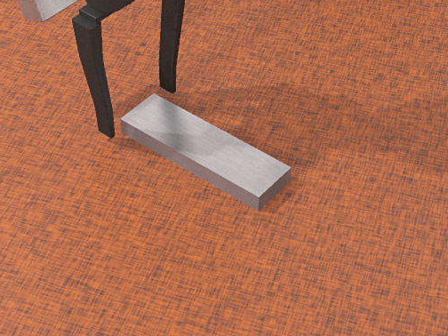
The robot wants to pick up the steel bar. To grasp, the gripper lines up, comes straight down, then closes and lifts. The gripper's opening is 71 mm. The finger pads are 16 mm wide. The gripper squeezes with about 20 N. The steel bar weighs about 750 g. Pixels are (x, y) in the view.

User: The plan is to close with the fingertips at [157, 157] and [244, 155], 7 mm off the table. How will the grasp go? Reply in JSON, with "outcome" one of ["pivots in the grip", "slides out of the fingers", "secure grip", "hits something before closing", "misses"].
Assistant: {"outcome": "hits something before closing"}
